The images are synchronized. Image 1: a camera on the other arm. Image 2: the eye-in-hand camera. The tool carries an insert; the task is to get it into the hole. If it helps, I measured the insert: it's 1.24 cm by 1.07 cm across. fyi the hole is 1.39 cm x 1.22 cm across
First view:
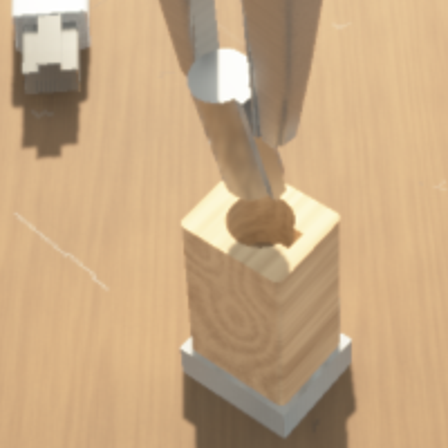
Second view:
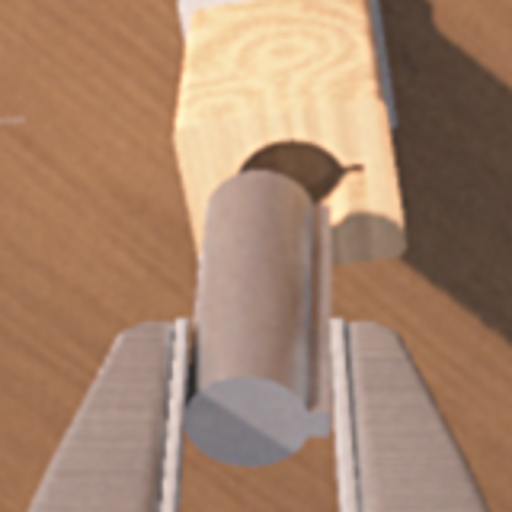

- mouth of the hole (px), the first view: [260, 220]
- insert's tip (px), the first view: [253, 173]
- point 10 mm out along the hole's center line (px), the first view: [258, 181]
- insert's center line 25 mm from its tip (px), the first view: [222, 85]
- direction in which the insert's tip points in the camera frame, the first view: [0.22, 0.70, 0.68]
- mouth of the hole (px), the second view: [291, 193]
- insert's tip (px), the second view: [259, 213]
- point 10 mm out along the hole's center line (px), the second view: [292, 239]
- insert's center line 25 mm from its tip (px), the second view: [248, 400]
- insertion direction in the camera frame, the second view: [0.01, -0.40, 0.92]
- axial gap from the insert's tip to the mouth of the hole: 8 mm
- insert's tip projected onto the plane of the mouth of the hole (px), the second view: [260, 178]
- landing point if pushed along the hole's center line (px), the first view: [254, 204]
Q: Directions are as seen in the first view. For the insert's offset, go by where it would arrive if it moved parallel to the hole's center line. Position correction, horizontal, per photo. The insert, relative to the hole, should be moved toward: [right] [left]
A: Right
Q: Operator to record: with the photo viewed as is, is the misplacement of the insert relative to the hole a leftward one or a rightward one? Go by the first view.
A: Leftward
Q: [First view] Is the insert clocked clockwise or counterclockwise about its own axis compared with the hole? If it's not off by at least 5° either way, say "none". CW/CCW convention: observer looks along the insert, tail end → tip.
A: clockwise
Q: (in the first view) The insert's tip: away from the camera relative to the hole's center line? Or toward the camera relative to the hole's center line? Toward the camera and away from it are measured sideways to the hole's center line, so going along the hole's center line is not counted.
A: away
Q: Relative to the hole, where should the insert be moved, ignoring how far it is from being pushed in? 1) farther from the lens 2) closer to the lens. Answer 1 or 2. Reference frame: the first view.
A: 2
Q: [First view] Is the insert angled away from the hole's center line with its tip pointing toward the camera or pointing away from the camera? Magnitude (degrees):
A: away, 6°
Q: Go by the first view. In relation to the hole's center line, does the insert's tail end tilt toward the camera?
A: yes
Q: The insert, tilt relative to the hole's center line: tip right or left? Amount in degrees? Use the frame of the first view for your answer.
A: right, 10°
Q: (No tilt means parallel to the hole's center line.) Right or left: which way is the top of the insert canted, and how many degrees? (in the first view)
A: Left, 10 degrees
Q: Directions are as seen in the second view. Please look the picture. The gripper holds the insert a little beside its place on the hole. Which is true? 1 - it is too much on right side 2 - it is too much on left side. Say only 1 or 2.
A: 2
